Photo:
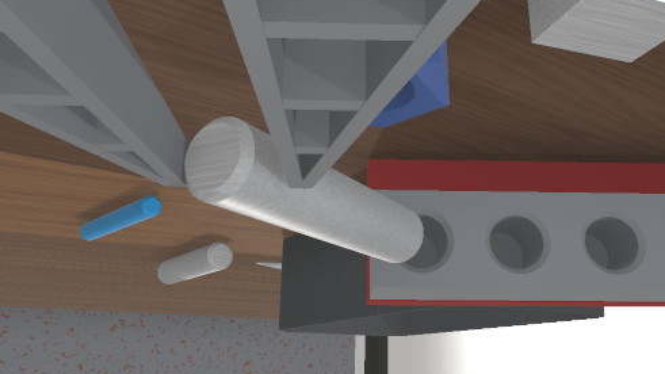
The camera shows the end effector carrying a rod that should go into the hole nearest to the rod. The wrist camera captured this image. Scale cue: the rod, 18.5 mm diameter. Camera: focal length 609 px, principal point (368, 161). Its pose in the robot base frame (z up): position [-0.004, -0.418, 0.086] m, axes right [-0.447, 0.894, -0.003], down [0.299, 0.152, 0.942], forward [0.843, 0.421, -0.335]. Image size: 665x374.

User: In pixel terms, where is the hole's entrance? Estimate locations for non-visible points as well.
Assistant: (421, 239)
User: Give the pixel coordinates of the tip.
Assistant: (399, 235)
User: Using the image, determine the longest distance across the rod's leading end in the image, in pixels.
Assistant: 44
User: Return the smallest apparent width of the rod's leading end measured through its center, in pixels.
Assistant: 39
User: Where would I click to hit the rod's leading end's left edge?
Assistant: (380, 237)
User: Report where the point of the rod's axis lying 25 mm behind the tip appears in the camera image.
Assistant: (364, 220)
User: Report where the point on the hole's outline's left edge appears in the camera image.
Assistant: (393, 239)
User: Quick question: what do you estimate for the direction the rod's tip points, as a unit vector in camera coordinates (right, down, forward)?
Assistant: [0.46, 0.28, 0.84]
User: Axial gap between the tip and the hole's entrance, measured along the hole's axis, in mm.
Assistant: Hard to tell when looking along the axis: roughly 0 to 15 mm. A look from the side would settle it.
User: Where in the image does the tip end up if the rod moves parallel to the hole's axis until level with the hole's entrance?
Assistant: (397, 241)
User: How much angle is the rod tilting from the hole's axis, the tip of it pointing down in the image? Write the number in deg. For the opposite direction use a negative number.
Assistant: -1.1
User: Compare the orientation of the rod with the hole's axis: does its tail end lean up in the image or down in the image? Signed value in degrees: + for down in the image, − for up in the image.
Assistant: 1.1
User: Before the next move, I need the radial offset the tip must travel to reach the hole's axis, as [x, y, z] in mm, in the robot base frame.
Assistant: [-3.4, 7.4, -0.6]
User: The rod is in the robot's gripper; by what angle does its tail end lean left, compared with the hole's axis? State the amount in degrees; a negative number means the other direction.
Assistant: 29.4
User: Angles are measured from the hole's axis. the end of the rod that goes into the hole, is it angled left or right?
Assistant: right
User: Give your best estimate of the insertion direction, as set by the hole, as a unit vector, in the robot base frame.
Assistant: [0.91, 0.41, 0.00]
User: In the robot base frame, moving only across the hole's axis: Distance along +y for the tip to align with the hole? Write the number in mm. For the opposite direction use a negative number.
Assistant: 7.4
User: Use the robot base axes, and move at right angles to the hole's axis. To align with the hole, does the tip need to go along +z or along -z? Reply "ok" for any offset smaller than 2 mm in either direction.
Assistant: ok
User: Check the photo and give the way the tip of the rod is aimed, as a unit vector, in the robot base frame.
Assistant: [0.59, 0.81, -0.02]
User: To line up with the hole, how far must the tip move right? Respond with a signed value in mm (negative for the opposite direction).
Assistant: 8.2
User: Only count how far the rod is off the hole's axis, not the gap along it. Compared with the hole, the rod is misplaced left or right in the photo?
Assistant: Left
